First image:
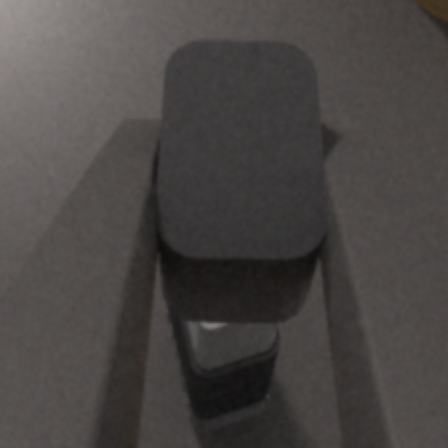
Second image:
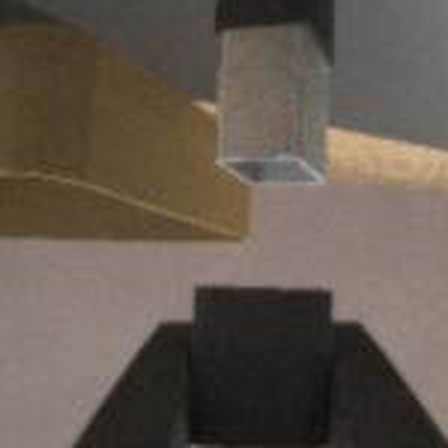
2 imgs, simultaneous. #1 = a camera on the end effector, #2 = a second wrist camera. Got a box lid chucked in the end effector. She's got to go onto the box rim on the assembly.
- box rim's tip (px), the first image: (224, 246)
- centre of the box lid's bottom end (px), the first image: (235, 215)
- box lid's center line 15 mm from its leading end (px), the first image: (238, 168)
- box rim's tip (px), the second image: (273, 172)
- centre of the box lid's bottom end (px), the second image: (263, 291)
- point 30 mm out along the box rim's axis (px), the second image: (267, 353)
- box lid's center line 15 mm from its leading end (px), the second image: (260, 385)
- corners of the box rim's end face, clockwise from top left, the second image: (210, 159), (298, 156), (328, 184), (253, 185)
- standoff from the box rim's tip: 20 mm
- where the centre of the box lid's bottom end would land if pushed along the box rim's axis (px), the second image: (267, 168)
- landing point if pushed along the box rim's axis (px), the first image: (230, 266)
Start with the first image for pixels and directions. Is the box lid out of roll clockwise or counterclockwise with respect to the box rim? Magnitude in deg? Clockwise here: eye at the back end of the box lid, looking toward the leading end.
17 degrees clockwise
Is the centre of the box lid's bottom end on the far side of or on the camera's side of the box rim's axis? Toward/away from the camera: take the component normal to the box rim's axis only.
camera's side
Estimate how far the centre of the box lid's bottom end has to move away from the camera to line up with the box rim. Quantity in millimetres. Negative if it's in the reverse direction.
3
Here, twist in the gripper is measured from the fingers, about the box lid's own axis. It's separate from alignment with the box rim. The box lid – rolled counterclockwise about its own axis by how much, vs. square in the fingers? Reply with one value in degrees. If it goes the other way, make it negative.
0
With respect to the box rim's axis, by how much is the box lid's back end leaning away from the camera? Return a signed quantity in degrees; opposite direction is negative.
0
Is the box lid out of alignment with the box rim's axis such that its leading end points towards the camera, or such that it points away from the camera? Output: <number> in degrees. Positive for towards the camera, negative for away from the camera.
0
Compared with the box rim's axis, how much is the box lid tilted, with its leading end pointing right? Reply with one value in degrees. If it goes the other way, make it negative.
0
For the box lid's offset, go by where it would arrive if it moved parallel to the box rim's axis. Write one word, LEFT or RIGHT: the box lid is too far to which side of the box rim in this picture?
RIGHT
